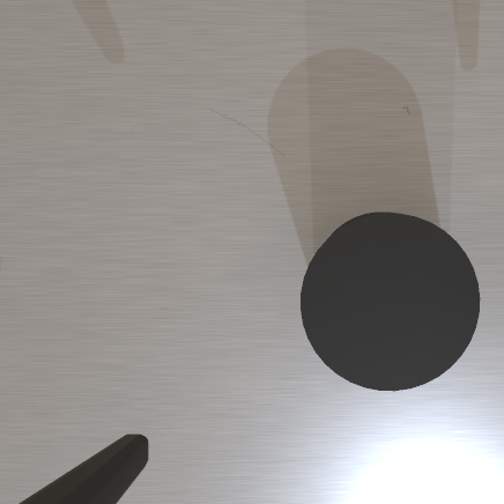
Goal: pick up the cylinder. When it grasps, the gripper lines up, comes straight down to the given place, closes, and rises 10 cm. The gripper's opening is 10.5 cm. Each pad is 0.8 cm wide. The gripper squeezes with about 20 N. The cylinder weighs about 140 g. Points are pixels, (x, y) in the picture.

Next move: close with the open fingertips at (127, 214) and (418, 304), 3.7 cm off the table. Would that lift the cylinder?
No
